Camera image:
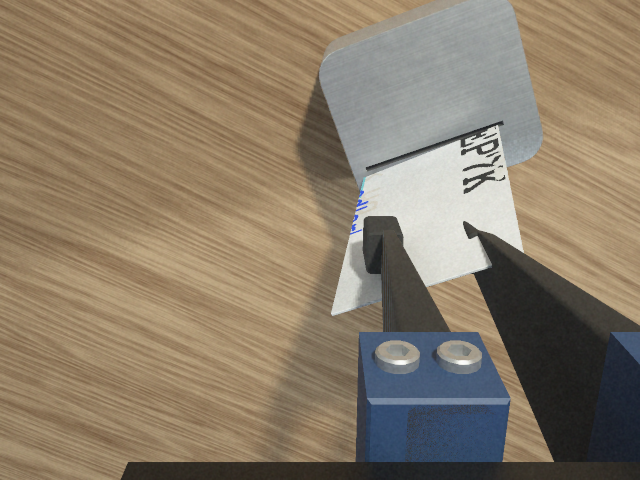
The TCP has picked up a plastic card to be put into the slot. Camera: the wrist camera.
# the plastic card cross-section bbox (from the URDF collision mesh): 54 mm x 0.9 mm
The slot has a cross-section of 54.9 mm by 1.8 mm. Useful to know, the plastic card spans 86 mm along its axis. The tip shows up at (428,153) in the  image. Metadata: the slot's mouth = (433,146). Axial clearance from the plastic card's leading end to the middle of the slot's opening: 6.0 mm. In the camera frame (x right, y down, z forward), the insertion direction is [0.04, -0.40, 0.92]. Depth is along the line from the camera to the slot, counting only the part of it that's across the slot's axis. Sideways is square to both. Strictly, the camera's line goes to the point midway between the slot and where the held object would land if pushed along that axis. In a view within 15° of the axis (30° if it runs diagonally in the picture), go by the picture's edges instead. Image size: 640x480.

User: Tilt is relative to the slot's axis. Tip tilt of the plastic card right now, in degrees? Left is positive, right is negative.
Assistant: -10°
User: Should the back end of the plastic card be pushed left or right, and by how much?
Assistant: Right, 10°
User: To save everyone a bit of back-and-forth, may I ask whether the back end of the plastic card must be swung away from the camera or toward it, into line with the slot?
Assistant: Toward
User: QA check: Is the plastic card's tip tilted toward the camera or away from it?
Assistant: The tip is tilted 4° toward the camera.
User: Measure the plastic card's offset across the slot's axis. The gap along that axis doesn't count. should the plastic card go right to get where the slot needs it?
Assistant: yes
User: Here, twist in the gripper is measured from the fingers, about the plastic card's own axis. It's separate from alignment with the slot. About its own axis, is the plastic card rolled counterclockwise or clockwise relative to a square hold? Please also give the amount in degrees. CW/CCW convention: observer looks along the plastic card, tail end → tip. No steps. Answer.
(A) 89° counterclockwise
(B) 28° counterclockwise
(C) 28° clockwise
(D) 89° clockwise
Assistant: B
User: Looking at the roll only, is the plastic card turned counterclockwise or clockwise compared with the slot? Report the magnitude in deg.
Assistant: Counterclockwise, 6°
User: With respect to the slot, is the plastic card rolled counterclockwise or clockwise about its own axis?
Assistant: Counterclockwise
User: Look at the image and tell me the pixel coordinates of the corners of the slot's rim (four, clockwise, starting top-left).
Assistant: (366,167), (501,120), (502,125), (368,171)
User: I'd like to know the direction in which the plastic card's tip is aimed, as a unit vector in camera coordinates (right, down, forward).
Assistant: [0.17, -0.53, 0.83]
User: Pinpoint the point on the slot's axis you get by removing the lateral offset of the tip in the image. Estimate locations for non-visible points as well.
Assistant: (435,150)
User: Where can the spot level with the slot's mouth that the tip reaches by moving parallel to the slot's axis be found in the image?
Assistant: (426,149)
